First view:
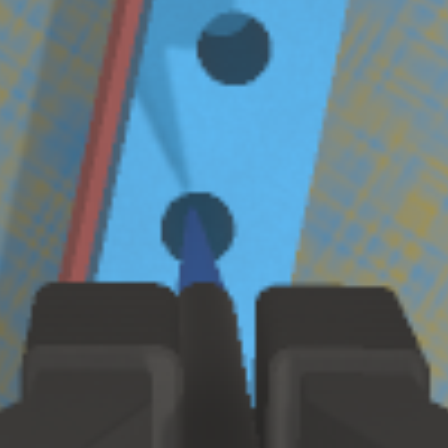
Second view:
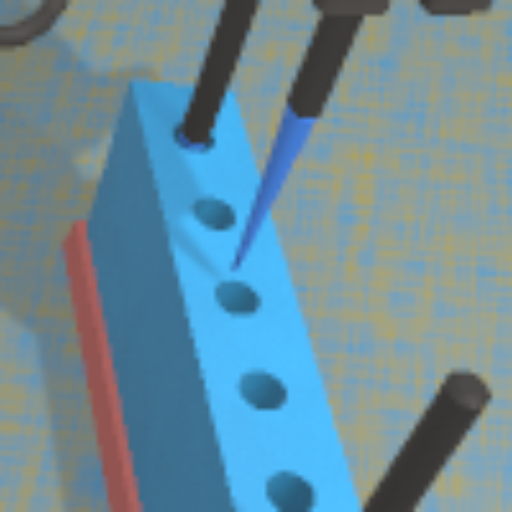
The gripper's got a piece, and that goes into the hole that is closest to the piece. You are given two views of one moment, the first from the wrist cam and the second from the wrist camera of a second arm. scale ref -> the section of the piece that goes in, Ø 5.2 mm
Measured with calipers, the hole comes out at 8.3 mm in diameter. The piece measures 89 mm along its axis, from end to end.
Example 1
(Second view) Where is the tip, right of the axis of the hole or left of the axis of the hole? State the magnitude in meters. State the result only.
left, 0.0024 m

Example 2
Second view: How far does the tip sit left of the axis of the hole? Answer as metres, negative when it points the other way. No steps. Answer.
+0.0024

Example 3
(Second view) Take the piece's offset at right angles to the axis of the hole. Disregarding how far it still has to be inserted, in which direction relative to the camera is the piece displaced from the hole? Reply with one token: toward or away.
away
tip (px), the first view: (192, 212)
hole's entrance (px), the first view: (197, 228)
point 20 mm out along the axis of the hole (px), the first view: (203, 279)
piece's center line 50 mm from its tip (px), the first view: (208, 362)
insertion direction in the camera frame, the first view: [0.00, 0.00, 1.00]
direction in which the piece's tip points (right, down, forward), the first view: [0.00, 0.00, 1.00]
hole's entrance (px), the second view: (237, 298)
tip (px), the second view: (234, 270)
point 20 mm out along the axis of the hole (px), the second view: (273, 215)
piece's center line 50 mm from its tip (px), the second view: (335, 33)
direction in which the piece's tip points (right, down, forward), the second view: [-0.28, 0.61, 0.74]
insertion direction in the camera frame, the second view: [-0.28, 0.61, 0.74]
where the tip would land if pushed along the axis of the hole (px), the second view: (227, 286)
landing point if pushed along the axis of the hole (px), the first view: (191, 203)
